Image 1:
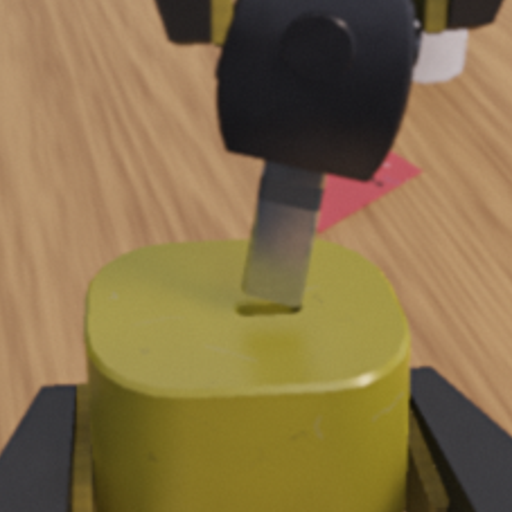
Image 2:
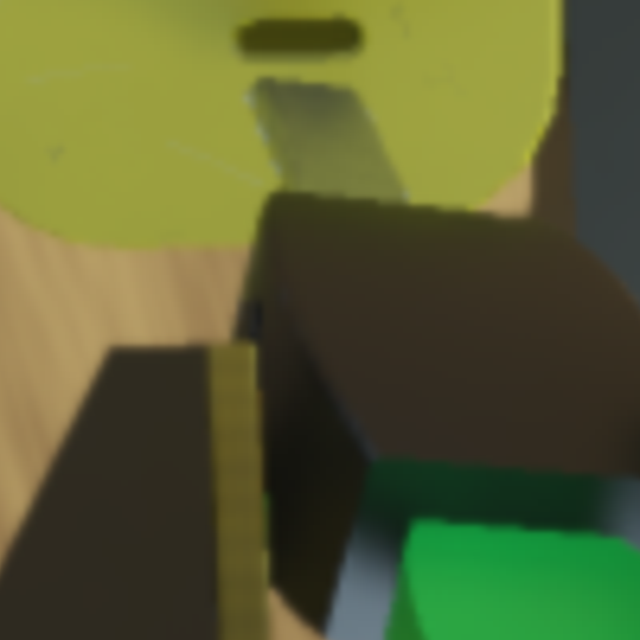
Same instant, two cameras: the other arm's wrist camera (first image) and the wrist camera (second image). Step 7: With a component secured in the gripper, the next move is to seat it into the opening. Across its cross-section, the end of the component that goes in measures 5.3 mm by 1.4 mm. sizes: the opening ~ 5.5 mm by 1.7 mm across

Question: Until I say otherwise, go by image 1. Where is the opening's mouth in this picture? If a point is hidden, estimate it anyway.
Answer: (267, 307)
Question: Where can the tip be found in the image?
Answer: (271, 296)
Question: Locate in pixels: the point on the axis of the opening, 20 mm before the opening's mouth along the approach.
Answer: (264, 97)
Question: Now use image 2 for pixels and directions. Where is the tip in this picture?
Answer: (304, 96)
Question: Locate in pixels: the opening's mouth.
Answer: (298, 39)
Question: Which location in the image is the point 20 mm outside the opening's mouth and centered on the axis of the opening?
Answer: (327, 318)
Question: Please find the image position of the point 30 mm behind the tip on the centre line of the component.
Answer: (510, 568)
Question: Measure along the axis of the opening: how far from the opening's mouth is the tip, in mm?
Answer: 2.1 mm
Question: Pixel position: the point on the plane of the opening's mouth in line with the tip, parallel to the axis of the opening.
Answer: (301, 70)
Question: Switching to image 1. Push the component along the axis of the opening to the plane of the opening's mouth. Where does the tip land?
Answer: (271, 317)
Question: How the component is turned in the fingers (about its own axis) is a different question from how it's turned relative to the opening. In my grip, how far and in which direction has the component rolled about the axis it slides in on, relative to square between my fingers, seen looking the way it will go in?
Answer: 14.8° clockwise
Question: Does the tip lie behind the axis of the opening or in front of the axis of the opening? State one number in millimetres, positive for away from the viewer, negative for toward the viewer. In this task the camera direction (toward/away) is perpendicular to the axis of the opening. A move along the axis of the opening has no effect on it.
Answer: -1.5
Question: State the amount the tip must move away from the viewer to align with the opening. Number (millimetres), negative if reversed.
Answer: 1.5
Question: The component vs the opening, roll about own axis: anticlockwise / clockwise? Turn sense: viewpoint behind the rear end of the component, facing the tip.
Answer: Clockwise
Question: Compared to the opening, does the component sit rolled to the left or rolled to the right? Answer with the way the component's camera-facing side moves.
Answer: Left
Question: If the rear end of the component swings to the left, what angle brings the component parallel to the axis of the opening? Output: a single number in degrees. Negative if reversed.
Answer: 9.8
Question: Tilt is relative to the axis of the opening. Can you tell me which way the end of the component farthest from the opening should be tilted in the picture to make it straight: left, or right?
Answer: Left
